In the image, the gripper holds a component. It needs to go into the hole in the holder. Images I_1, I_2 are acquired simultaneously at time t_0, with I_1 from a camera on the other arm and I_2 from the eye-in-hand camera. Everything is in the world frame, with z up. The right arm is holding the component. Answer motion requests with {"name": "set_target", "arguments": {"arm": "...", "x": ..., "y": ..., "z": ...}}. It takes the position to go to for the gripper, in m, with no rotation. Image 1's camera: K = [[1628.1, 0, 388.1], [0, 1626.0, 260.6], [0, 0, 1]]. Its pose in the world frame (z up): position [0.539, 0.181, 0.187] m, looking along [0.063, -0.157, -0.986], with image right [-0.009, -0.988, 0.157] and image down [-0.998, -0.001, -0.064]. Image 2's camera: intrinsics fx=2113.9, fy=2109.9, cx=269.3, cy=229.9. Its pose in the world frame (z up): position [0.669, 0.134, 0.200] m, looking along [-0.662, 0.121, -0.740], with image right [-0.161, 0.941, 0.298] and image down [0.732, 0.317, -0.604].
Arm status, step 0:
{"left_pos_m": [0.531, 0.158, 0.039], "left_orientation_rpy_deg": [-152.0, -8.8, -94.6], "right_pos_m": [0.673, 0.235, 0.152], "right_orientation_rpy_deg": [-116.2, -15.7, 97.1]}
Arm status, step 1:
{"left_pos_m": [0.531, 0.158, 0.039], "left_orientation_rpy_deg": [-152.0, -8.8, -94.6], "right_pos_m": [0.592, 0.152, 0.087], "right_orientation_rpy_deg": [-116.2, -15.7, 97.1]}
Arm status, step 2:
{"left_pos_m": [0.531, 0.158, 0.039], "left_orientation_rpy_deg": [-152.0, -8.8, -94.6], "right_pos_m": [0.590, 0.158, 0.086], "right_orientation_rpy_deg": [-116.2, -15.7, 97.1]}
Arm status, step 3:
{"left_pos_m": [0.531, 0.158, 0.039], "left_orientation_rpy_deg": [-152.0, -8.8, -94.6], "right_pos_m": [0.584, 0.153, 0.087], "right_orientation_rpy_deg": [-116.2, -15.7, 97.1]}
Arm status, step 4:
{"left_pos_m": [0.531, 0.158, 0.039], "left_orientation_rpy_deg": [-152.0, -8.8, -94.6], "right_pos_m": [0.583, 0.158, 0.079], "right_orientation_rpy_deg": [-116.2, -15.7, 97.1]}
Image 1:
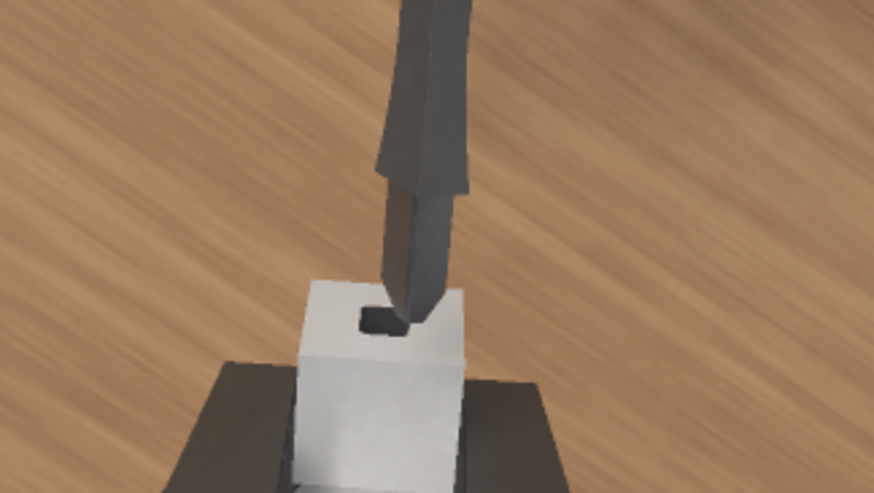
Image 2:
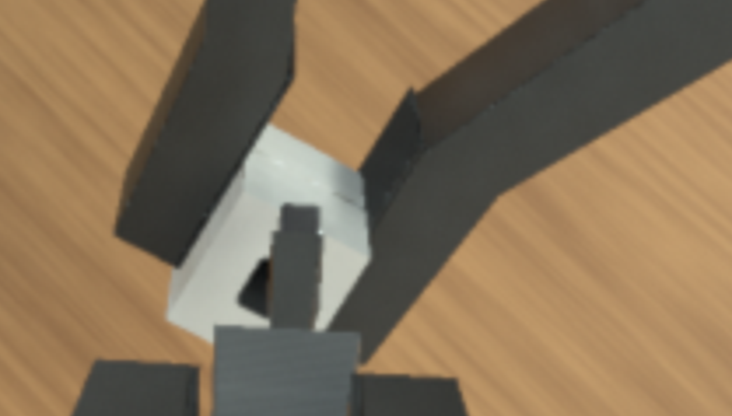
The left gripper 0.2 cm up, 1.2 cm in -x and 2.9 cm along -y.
{"name": "set_target", "arguments": {"arm": "left", "x": 0.519, "y": 0.129, "z": 0.041}}
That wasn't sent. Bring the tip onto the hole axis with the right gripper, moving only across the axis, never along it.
{"name": "set_target", "arguments": {"arm": "right", "x": 0.588, "y": 0.158, "z": 0.070}}
